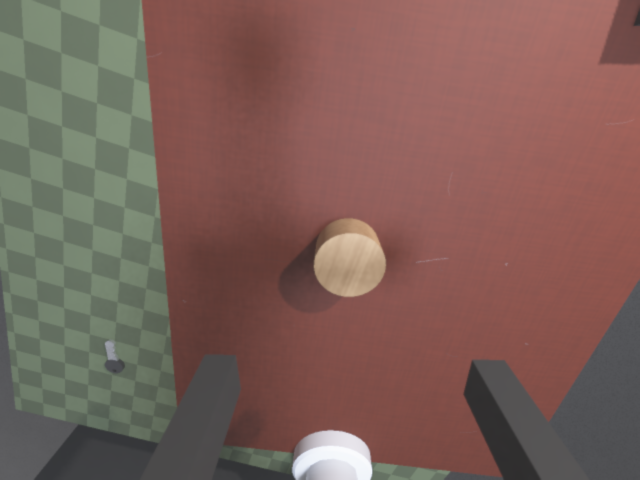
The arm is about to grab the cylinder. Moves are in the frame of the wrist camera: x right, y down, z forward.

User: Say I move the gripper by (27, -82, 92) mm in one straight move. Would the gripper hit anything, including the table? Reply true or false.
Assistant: false

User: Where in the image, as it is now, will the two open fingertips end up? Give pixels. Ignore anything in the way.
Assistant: (308, 207) and (442, 208)

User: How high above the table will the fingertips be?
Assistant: 11 mm

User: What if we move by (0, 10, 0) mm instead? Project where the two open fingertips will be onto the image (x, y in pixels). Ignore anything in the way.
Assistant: (238, 395) and (467, 400)

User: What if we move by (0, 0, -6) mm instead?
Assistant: (233, 378) and (474, 383)

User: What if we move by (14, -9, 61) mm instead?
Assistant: (286, 316) and (442, 318)
